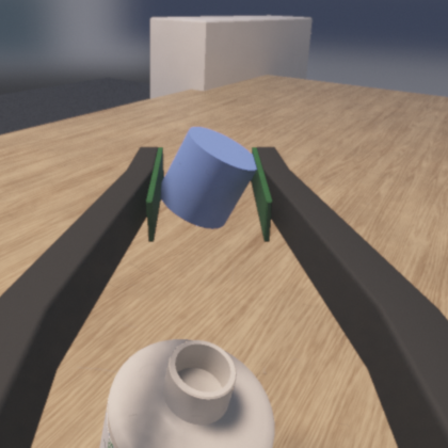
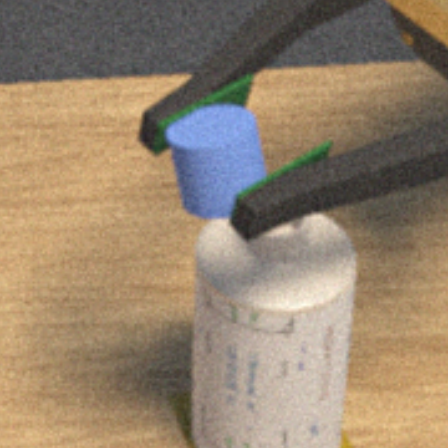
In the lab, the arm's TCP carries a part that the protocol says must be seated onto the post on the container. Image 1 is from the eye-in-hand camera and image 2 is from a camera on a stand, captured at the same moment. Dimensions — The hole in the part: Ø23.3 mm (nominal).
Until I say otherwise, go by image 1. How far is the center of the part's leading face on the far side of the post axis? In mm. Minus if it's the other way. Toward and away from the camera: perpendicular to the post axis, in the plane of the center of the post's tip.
+33.6
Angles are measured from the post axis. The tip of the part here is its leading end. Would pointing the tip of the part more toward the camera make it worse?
Yes
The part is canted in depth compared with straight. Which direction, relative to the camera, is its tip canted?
Toward the camera
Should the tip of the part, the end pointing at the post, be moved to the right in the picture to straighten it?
Yes
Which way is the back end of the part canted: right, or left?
It's canted right.
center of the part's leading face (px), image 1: (192, 204)
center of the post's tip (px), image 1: (203, 366)
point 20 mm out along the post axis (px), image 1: (216, 316)
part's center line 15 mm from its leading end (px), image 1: (211, 170)
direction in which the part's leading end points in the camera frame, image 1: [-0.45, 0.84, 0.30]
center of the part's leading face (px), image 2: (225, 196)
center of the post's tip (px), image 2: (277, 216)
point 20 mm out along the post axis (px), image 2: (279, 169)
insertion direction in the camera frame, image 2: [0.07, 0.84, 0.55]
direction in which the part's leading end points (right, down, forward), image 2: [0.23, 0.91, 0.35]
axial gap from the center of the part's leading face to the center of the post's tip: 35.1 mm
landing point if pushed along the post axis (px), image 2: (222, 282)
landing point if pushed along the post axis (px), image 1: (174, 284)
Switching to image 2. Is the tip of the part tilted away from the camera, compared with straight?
No
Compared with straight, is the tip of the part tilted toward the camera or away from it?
The tip is tilted 9.8° toward the camera.
